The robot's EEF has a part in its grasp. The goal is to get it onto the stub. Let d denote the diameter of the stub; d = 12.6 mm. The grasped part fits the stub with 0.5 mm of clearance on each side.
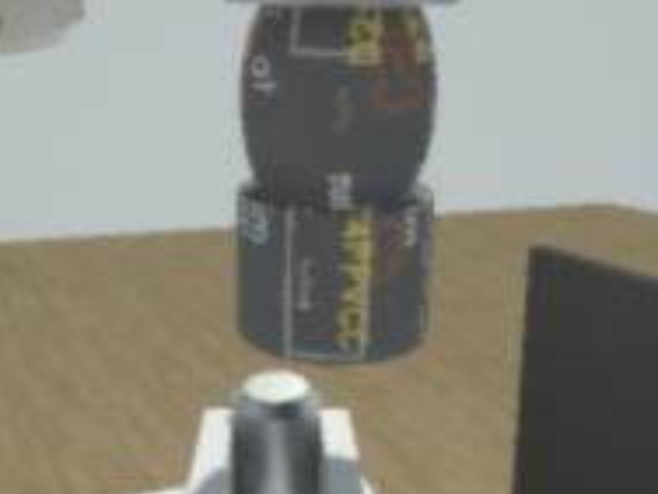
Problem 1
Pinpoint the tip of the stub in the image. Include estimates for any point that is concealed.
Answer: (275, 386)

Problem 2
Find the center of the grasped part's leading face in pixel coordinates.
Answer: (331, 328)

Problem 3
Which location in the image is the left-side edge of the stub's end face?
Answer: (244, 386)

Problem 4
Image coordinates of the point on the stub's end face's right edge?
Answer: (306, 386)

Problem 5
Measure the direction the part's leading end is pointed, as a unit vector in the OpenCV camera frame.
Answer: [-0.01, 0.96, 0.26]

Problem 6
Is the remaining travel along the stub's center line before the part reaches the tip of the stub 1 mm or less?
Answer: No

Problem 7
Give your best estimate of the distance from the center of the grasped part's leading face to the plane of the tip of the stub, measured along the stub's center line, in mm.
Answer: 11.4

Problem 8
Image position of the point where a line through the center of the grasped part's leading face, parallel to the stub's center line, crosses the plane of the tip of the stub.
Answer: (330, 407)

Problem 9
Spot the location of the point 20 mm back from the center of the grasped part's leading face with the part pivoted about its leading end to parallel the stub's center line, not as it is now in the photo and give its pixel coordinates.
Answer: (331, 176)

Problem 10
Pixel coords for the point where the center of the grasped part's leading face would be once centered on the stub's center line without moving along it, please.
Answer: (274, 309)

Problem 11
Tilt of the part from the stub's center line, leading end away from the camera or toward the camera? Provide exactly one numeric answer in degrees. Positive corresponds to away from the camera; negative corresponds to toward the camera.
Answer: -2

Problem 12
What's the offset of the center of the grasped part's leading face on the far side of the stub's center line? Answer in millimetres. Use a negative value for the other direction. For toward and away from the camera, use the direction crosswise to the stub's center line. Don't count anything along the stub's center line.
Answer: -6.3

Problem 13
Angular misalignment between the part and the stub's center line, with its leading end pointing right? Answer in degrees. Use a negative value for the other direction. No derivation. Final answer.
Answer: -1

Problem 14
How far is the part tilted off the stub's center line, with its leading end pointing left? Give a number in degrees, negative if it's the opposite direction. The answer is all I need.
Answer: 1
